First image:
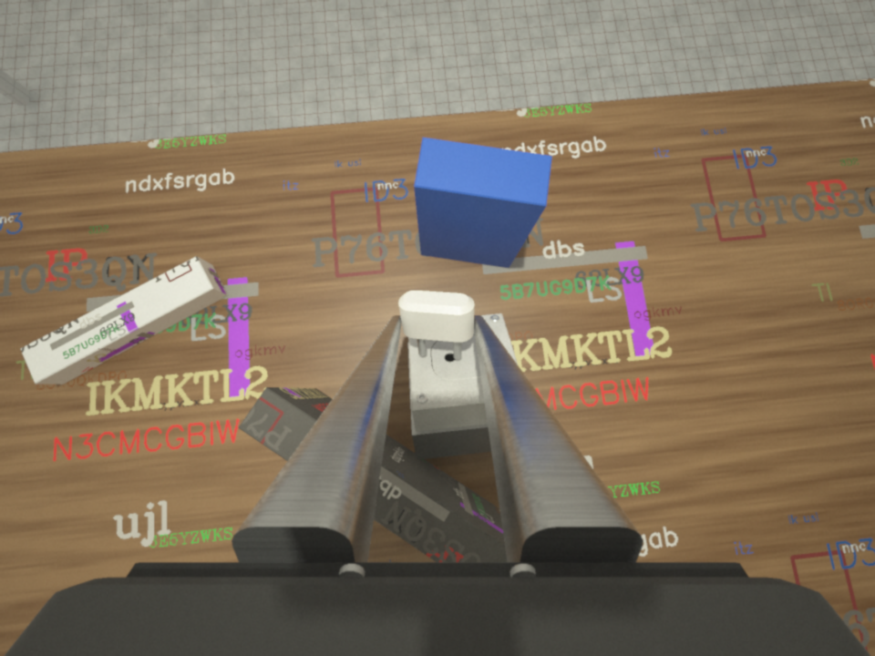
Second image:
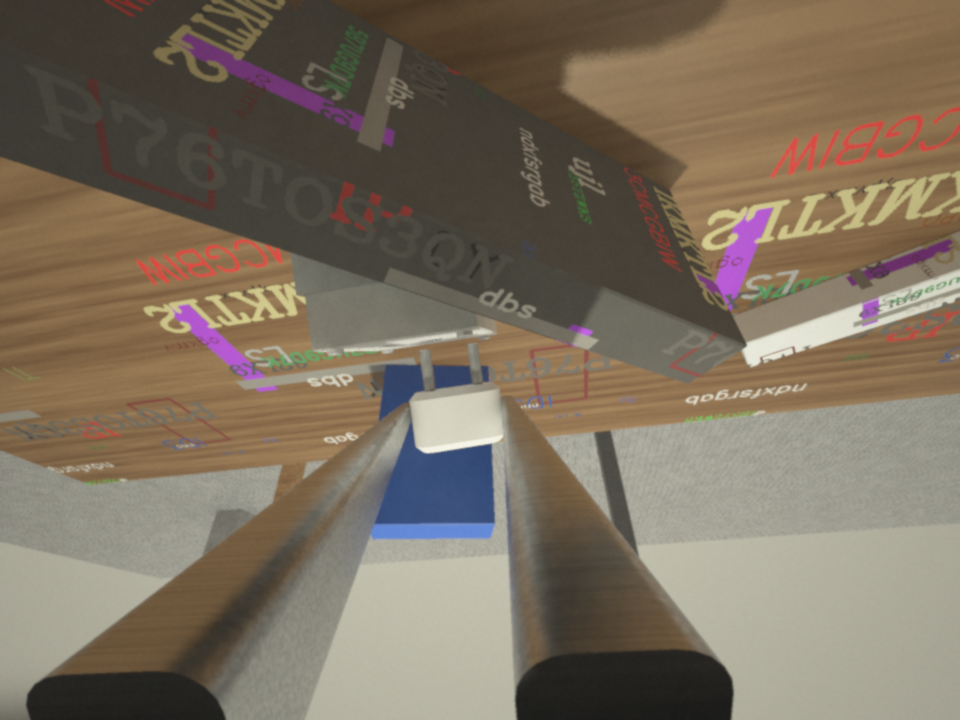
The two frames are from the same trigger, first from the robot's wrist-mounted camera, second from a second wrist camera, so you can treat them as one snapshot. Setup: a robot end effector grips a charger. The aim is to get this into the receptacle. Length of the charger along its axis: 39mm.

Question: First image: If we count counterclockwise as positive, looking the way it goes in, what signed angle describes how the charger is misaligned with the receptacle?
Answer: -15°

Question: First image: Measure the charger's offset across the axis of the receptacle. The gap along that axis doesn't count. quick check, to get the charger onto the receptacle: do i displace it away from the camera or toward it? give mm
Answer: away from the camera, 2.3 mm

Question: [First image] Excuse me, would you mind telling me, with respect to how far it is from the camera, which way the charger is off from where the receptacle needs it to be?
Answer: Too near the camera

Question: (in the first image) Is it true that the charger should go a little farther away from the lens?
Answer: Yes

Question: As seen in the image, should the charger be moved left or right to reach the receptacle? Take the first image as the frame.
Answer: Right

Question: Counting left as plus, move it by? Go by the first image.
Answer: -14.8 mm

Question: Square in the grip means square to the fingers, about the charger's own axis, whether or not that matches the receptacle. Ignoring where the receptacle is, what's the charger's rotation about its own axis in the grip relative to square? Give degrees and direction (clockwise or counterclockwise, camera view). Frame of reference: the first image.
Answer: 10° clockwise

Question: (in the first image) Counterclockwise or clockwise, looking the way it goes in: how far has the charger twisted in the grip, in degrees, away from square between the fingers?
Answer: clockwise, 10 degrees
